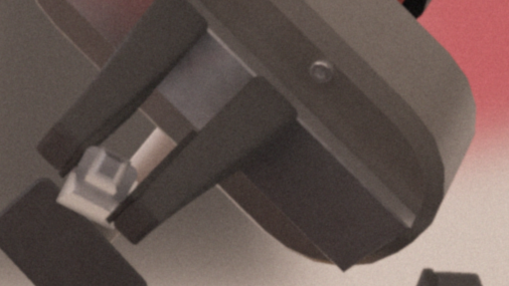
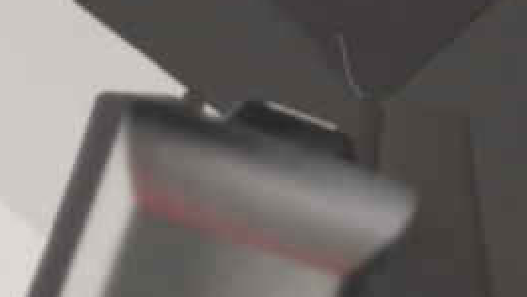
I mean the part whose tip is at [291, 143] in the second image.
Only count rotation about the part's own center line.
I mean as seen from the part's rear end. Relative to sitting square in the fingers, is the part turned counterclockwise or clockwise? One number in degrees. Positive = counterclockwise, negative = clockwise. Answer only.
-17

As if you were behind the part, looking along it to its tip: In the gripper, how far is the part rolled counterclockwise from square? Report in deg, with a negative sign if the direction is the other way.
-17
